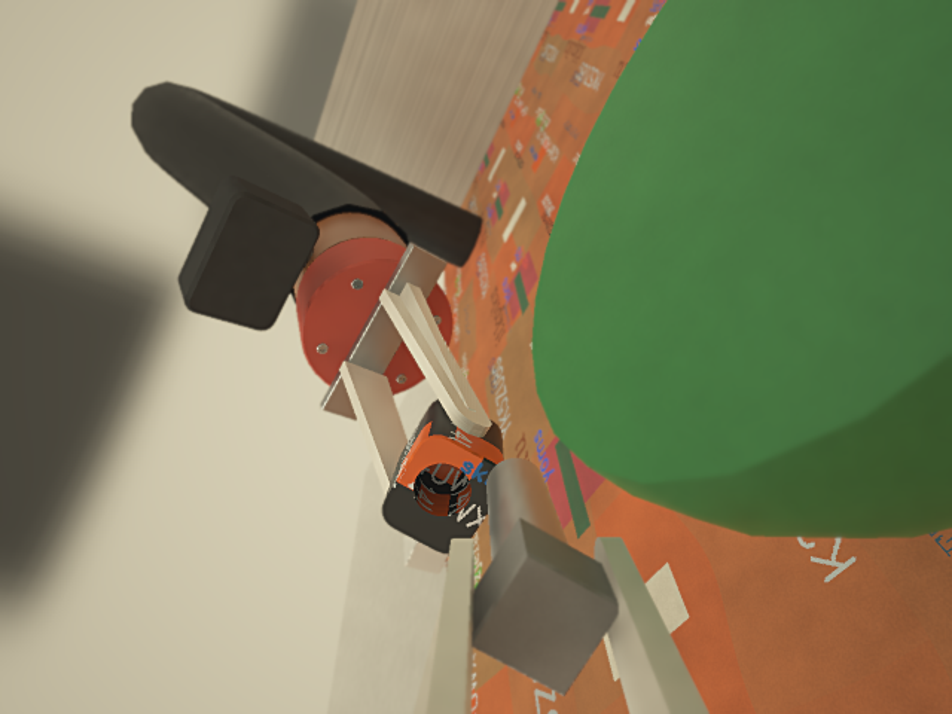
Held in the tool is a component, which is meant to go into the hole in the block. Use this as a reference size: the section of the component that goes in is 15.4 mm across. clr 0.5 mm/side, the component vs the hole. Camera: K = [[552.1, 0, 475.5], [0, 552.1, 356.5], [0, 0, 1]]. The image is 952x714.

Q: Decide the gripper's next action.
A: Tilt the component's tail end 7° away from the camera, pivoting on its tip. Move the component 20 mm left and 6 mm away from the camera. Then guide it straight in.

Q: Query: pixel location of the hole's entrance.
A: (442, 490)

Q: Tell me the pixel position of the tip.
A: (515, 486)

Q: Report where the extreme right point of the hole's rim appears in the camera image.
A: (471, 491)

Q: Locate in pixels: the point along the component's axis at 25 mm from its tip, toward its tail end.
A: (524, 528)

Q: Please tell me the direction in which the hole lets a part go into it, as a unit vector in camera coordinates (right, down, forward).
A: [0.02, -0.24, 0.97]

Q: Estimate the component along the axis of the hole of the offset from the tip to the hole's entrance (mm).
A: 9

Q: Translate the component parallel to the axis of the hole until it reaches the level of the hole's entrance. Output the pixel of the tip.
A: (513, 471)

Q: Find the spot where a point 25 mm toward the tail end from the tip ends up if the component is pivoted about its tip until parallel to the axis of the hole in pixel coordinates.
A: (521, 540)

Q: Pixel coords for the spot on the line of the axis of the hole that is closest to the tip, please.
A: (439, 506)
